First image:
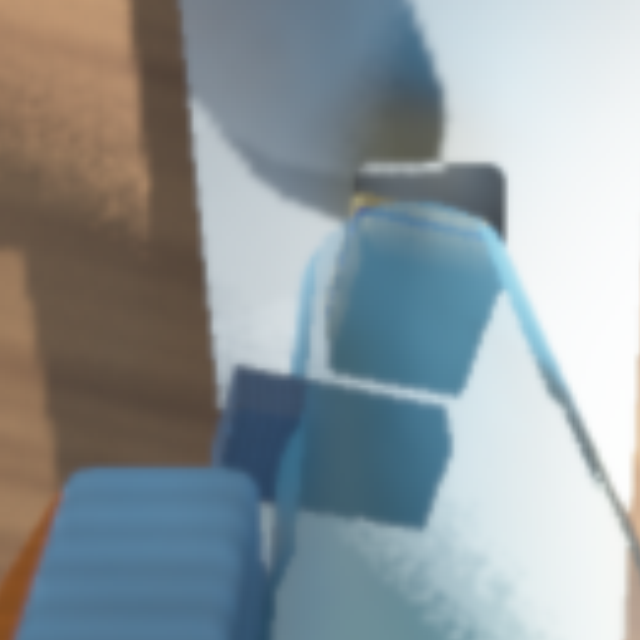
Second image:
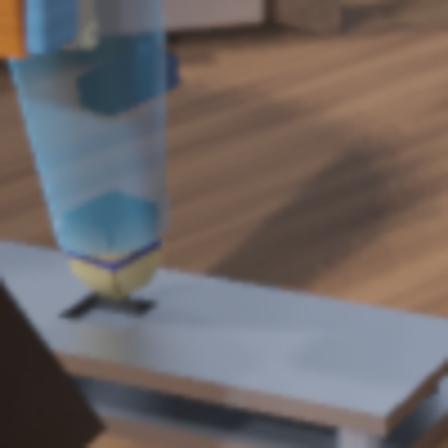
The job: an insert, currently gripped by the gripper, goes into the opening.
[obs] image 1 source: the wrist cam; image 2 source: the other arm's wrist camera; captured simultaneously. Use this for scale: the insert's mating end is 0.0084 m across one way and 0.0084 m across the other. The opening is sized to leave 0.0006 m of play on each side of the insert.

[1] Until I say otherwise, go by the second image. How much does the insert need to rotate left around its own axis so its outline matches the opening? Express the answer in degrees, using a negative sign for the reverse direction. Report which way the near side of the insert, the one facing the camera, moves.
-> -17

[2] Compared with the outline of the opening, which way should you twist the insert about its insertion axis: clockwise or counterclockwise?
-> Twist it counterclockwise.

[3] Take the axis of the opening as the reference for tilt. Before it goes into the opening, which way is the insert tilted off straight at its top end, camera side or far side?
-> Camera side

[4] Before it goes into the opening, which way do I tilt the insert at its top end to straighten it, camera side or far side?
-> Far side

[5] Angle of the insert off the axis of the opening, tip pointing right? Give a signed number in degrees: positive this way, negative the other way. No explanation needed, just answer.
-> 6

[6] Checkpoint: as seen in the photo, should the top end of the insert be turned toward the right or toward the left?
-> right

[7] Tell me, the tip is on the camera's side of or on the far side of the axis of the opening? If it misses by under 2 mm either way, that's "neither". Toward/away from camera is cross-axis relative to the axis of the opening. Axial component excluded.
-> neither

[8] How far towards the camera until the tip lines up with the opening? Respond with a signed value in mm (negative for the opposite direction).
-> 1.3
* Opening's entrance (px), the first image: [431, 233]
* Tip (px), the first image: [400, 241]
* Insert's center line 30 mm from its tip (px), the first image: [447, 538]
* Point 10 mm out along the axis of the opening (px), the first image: [431, 308]
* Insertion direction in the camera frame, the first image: [-0.03, -0.60, 0.80]
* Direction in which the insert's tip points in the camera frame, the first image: [-0.12, -0.64, 0.76]
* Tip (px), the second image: [120, 286]
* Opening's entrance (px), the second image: [108, 309]
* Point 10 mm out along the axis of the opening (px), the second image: [105, 231]
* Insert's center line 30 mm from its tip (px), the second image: [86, 47]
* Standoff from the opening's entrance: 2.4 mm
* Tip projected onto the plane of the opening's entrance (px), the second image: [121, 305]
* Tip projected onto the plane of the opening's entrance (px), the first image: [400, 223]

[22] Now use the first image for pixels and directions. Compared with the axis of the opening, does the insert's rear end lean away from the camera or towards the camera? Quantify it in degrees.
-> Away, 3°

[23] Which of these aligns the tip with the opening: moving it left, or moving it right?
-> Right

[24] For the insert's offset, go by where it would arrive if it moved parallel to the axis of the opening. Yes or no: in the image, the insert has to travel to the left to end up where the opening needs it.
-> No
